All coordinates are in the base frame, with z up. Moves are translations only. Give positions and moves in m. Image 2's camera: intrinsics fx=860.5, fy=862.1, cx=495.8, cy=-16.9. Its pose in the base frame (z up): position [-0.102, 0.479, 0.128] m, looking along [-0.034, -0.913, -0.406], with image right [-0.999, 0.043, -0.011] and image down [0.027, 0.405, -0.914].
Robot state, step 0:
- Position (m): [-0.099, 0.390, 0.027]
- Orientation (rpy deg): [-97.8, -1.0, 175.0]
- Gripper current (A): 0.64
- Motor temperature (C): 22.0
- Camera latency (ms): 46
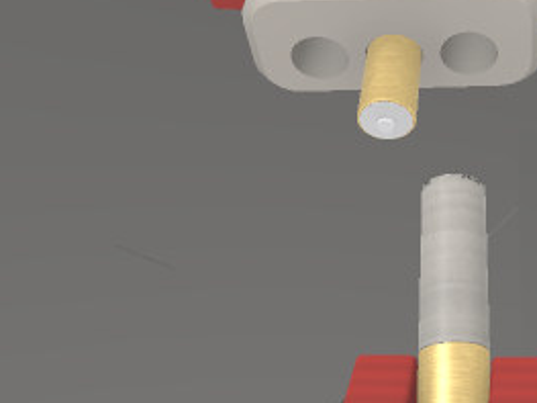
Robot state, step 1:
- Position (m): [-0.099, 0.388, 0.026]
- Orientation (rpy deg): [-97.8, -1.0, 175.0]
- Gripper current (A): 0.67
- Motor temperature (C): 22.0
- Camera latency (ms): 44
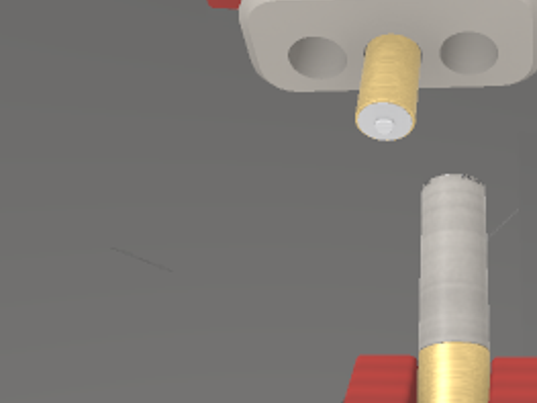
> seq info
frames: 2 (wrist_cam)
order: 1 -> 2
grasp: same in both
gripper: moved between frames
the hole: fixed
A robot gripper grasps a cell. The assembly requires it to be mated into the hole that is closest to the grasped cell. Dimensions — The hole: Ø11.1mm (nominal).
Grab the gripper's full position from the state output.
[-0.099, 0.388, 0.026]
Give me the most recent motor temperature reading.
22.0 C
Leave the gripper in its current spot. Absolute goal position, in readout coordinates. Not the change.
[-0.099, 0.388, 0.026]
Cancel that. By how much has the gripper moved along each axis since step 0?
[0.000, -0.002, -0.001]
